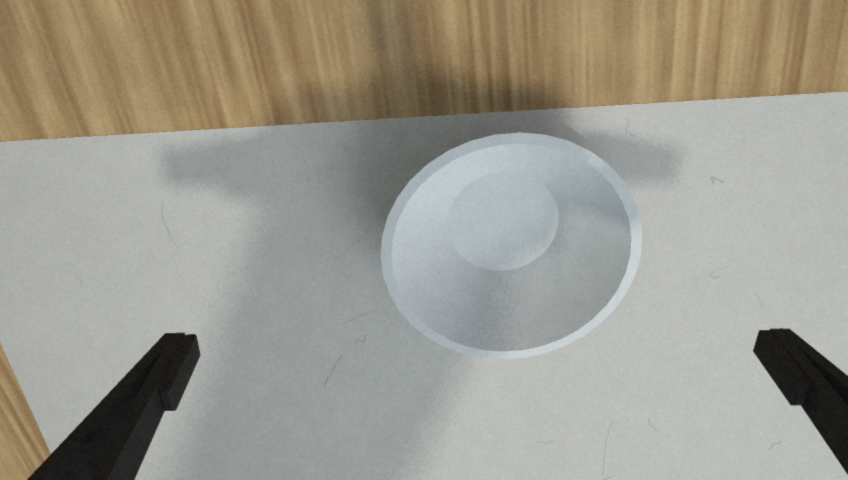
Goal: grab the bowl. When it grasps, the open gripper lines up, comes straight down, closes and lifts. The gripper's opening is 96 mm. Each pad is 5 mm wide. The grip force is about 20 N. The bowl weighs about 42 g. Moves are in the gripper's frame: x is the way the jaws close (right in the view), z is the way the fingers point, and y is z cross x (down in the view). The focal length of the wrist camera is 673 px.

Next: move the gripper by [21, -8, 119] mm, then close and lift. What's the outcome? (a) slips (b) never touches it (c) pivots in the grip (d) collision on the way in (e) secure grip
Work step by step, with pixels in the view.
Open fingertips: [364, 92] and [661, 91]
Their height above the table: 6 mm
Way in: clear.
Between the pads: nothing. They close 4 mm to the side of it.
Answer: b
